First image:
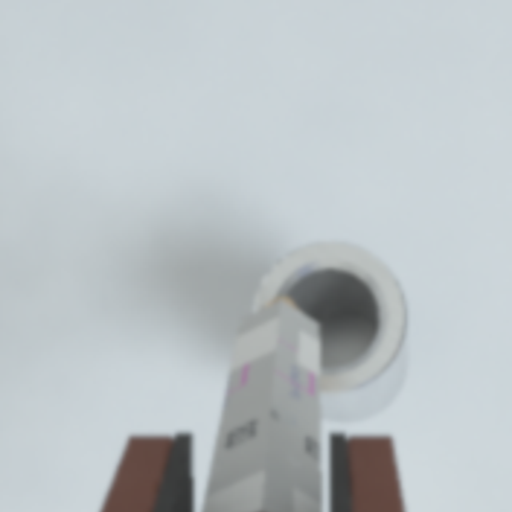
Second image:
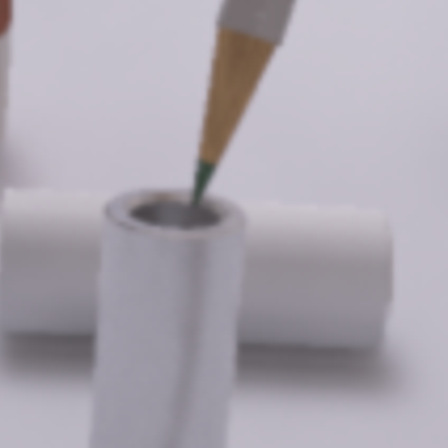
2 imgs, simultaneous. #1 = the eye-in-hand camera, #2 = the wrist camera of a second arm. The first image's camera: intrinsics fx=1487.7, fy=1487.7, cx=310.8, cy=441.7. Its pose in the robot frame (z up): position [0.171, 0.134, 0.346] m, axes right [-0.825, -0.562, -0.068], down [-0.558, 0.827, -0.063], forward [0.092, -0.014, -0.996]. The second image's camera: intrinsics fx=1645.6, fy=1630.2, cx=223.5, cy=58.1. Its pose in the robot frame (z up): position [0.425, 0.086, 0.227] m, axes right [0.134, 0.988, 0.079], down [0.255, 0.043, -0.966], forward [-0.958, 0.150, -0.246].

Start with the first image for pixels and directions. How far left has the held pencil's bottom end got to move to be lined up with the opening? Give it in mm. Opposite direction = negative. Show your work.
Leading end at (282, 298), opening at (329, 316)
Gap along the axis ≈ 3.4 mm
Pushed straight in, it lands at (284, 302)
Its miss has a component of 45.1 px left
Scale that way ≈ 7.3 px/mm
Offset = 45.1 / 7.3 = 6.2 mm
Final answer: -6.2
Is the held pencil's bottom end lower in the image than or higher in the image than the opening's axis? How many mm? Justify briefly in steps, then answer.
Leading end at (282, 298), opening at (329, 316)
Gap along the axis ≈ 3.4 mm
Pushed straight in, it lands at (284, 302)
Its miss has a component of 15.2 px up in the image
Scale that way ≈ 7.26 px/mm
Offset = 15.2 / 7.26 = 2.1 mm
Final answer: 2.1 mm higher
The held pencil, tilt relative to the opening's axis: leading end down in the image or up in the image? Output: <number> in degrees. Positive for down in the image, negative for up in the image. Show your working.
Leading end at (282, 298)
50 mm back along its center line: (273, 401)
If it were straight, that would be at (238, 219)
The difference has a component of 177.5 px down in the image
At about 9.75 px/mm, that's 177.5 / 9.75 = 18.2 mm
Its upper end leans asin(18.2 / 50) = 21° that way, so its leading end points up in the image
Final answer: -21
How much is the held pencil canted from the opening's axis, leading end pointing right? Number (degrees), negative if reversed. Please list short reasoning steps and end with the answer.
Leading end at (282, 298)
50 mm back along its center line: (273, 401)
If it were straight, that would be at (238, 219)
The difference has a component of 31.0 px right
At about 9.77 px/mm, that's 31.0 / 9.77 = 3.2 mm
Its upper end leans asin(3.2 / 50) = 4° that way, so its leading end points left
Final answer: -4
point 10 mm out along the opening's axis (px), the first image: (325, 305)
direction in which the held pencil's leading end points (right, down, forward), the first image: [0.00, -0.30, 0.95]
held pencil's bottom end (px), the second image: (194, 203)
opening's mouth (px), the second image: (176, 210)
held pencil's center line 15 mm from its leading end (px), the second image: (225, 105)
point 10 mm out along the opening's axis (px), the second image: (181, 146)
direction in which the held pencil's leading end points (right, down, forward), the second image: [-0.30, 0.95, -0.06]
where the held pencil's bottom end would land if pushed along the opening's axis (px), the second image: (192, 225)
